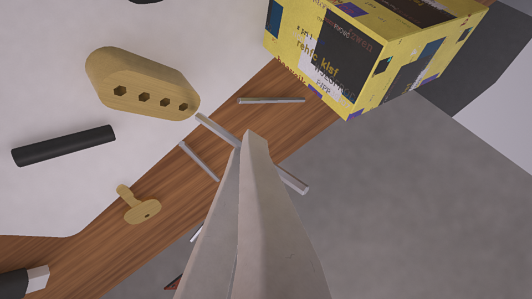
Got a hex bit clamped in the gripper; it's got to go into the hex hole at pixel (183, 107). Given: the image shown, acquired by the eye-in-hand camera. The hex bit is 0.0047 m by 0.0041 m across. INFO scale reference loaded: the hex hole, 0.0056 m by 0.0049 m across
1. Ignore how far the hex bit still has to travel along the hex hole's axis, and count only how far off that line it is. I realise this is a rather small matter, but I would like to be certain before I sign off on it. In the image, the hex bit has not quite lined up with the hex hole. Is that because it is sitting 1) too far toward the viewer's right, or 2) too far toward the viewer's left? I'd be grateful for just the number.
1
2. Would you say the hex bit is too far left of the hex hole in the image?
No
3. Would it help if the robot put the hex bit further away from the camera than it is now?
No
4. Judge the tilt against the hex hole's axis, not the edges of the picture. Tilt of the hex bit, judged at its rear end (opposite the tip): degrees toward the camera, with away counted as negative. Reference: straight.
4.9°
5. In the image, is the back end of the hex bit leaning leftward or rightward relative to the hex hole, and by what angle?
Rightward, 13.7°
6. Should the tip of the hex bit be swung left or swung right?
It should be swung right.
